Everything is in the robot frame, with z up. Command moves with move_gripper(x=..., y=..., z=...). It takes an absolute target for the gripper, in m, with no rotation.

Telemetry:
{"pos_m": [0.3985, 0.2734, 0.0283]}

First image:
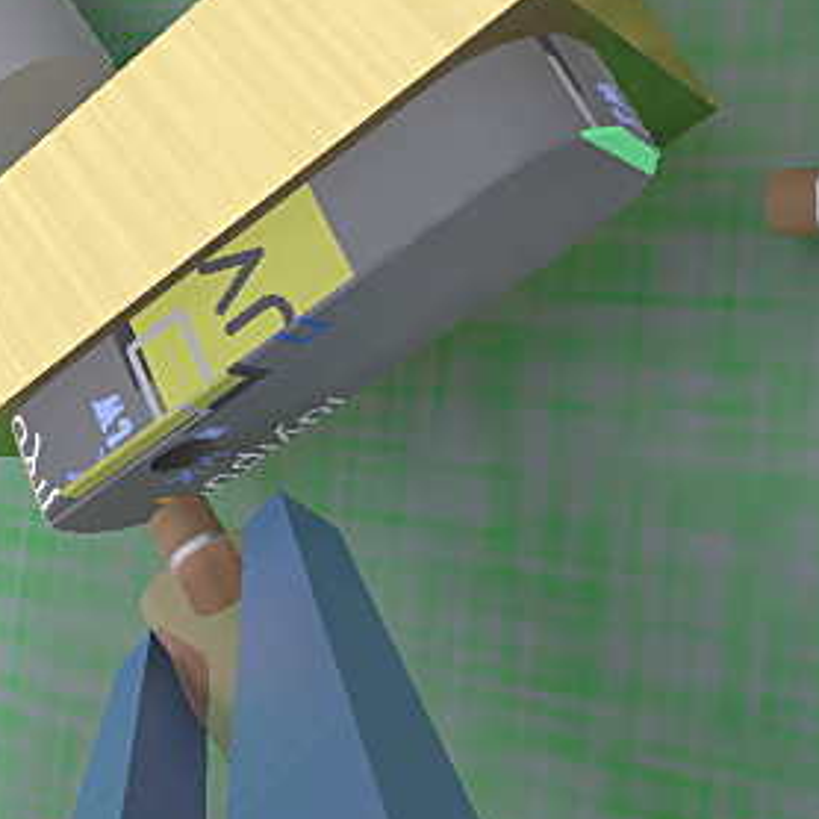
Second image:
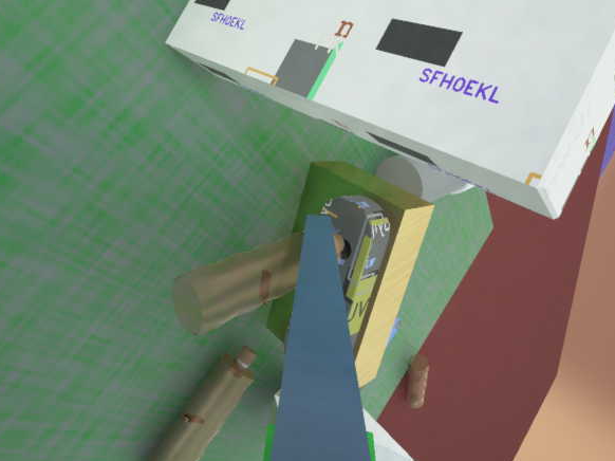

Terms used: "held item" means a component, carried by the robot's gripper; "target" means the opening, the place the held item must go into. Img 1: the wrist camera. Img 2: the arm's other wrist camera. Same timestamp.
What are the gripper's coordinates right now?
[0.3985, 0.2734, 0.0283]
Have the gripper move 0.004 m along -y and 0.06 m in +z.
move_gripper(x=0.3985, y=0.2694, z=0.0883)
